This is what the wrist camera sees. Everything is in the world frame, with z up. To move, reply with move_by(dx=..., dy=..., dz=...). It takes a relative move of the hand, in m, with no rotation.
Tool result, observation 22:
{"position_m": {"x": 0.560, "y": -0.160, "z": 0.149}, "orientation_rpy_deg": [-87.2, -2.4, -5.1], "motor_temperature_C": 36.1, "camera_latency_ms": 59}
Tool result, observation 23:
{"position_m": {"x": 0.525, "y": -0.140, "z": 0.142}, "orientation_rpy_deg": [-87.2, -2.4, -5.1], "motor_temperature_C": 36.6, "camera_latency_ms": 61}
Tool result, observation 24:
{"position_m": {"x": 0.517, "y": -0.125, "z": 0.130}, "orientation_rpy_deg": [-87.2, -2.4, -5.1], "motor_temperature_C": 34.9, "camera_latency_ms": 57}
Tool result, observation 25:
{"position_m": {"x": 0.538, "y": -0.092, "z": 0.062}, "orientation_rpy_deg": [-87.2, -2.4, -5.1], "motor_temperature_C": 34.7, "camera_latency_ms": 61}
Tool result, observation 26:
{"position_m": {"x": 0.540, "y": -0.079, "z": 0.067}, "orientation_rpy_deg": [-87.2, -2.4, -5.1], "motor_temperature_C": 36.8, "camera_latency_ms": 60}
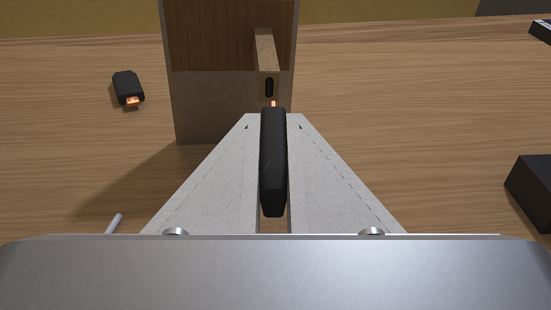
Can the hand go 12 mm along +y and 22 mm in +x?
move_by(dx=0.022, dy=0.012, dz=0.000)
